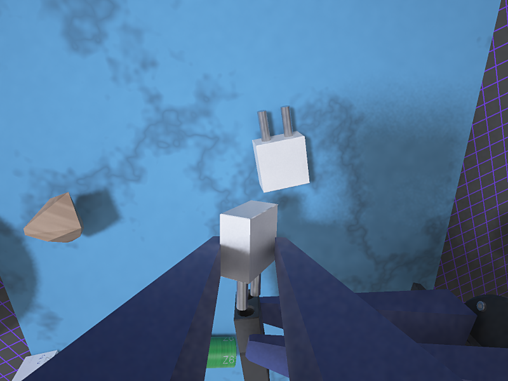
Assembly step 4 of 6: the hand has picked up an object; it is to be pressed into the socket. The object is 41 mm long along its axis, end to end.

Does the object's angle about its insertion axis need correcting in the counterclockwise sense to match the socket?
Yes.
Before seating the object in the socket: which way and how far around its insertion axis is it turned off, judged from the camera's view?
clockwise 28°
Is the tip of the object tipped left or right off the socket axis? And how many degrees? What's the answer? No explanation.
Left, 9°
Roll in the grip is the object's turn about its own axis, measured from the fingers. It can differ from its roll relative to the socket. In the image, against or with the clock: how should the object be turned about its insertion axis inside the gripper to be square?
against the clock
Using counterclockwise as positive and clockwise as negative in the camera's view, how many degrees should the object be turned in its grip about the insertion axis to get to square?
+28°
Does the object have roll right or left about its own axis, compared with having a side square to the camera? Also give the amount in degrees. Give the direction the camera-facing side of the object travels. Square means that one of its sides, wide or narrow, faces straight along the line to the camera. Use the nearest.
Left, 28°
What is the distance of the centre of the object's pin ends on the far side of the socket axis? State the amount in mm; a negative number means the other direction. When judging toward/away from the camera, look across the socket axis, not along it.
-4.8
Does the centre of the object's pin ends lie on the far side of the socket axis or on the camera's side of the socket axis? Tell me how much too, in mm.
Camera's side, 4.8 mm
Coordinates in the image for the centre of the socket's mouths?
[246, 302]
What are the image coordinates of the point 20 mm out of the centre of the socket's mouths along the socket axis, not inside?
[240, 262]
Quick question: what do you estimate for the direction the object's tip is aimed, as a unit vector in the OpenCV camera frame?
[-0.02, 0.98, 0.21]
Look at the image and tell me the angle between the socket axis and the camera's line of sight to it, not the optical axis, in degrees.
57°
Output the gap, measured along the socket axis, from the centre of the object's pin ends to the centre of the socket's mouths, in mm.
4.1 mm
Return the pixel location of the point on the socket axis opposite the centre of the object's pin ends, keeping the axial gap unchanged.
[245, 294]
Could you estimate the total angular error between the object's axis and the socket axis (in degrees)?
9°
